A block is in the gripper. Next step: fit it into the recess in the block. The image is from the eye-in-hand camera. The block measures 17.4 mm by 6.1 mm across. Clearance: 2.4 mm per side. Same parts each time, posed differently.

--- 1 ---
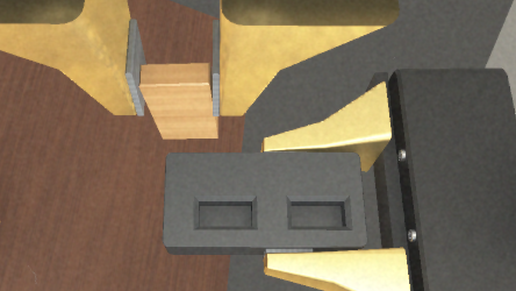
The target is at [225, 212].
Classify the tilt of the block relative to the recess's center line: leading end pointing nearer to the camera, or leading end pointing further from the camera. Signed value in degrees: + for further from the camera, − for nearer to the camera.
+4

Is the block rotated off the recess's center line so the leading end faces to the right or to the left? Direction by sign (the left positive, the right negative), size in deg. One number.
-3

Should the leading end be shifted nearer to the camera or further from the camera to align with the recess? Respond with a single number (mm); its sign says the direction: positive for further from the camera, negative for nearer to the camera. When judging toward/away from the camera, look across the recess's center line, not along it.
-13

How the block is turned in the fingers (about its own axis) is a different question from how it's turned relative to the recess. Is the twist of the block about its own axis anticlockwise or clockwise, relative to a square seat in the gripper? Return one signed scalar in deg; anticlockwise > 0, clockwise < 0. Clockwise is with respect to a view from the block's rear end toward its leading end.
0

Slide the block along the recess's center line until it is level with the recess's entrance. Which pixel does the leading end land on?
[199, 185]

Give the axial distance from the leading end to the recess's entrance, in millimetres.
52

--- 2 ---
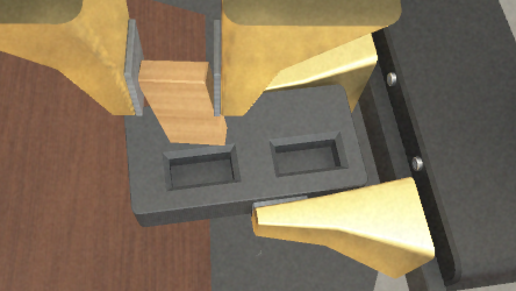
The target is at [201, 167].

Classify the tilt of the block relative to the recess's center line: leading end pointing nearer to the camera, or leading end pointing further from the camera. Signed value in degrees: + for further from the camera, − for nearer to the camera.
0

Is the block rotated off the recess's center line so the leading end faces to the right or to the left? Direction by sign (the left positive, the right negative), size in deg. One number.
-9

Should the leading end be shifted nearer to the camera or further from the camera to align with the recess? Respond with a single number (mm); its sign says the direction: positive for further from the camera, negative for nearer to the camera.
-2

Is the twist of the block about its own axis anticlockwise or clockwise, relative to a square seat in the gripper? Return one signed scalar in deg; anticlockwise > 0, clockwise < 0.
-7

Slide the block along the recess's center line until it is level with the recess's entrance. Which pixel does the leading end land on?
[200, 160]

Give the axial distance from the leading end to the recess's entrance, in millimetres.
19

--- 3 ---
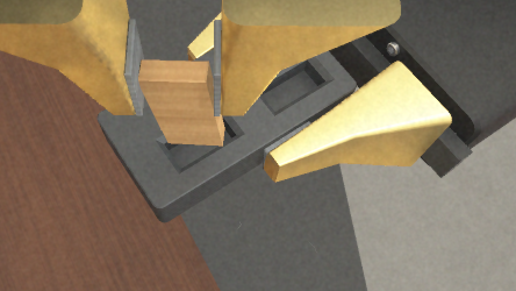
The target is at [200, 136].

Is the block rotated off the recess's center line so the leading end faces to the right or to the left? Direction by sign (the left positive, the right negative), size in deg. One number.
-7

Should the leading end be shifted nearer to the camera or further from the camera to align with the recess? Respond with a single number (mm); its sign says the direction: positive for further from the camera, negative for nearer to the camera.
+4

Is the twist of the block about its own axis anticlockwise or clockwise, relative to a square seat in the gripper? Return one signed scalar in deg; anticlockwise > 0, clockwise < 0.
-6

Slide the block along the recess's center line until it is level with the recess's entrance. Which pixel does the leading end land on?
[197, 147]

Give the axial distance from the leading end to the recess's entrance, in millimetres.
8
